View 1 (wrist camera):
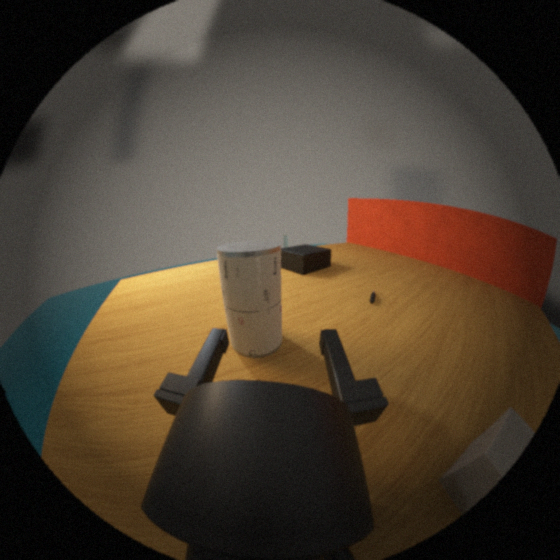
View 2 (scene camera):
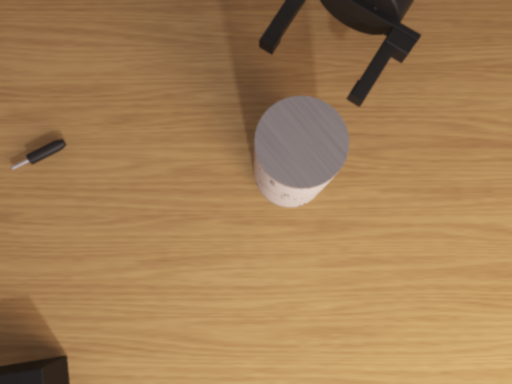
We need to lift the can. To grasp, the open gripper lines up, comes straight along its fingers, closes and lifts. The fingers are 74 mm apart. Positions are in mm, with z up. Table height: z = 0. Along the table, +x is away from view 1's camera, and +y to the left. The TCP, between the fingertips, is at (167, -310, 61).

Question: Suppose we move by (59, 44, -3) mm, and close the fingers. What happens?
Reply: A finger hits the can on the way in.

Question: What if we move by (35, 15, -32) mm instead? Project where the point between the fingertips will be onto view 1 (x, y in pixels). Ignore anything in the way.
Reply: (261, 340)

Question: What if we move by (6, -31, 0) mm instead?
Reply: (311, 331)
